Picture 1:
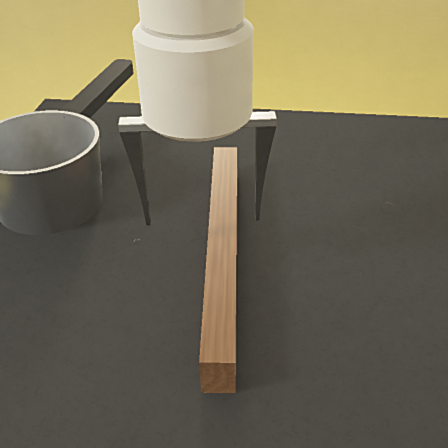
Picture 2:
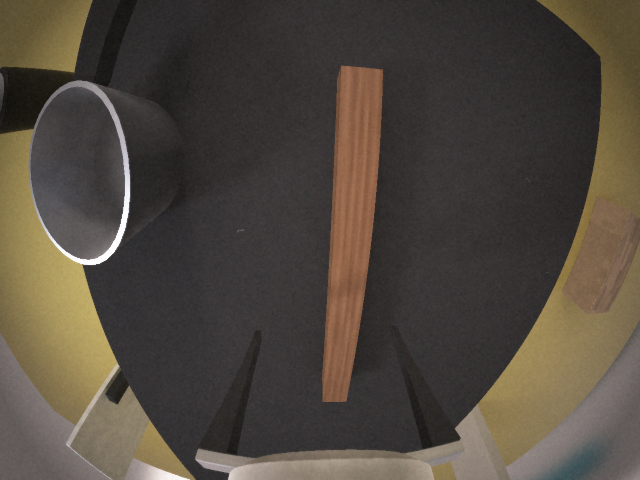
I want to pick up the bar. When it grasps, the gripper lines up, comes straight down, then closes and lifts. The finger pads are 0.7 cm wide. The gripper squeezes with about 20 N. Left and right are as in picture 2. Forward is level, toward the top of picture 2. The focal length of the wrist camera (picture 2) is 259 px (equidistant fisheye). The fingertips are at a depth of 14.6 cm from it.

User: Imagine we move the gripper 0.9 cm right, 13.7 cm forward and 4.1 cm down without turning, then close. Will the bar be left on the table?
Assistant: No.
